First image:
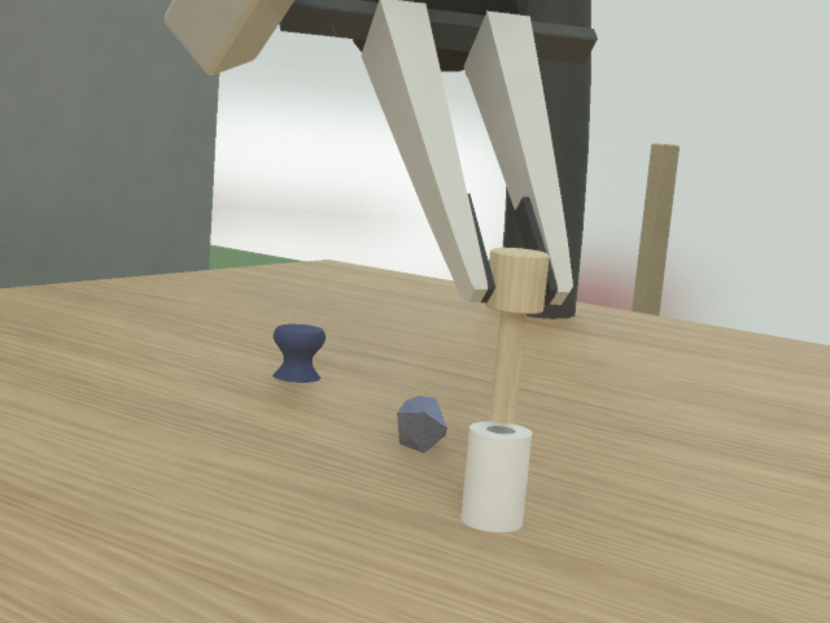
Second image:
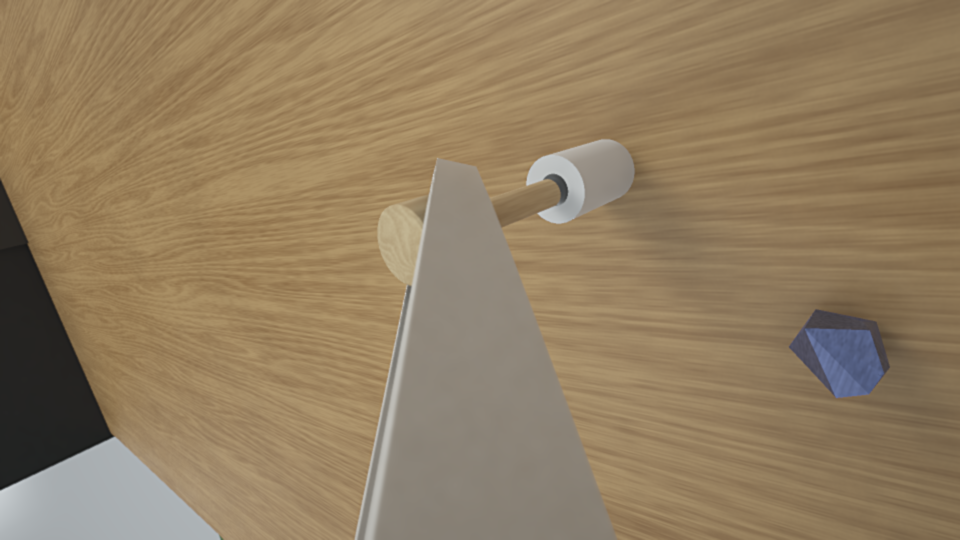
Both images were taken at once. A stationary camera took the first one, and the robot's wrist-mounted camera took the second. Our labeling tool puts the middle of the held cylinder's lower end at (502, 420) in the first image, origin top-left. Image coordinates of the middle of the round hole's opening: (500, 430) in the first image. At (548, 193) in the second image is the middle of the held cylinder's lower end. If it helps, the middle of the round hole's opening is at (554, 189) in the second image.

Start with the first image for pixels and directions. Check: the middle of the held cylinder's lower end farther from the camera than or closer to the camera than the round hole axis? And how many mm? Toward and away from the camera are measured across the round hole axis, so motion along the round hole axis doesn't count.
farther, 0.3 mm
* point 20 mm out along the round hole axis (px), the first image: (507, 359)
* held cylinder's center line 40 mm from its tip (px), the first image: (517, 278)
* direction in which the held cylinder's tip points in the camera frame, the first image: [-0.09, 0.98, 0.17]
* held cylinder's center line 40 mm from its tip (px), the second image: (431, 236)
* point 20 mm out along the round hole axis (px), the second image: (504, 208)
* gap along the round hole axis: 2.7 mm
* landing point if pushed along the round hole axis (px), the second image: (554, 191)
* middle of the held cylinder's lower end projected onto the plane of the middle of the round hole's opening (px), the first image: (501, 429)
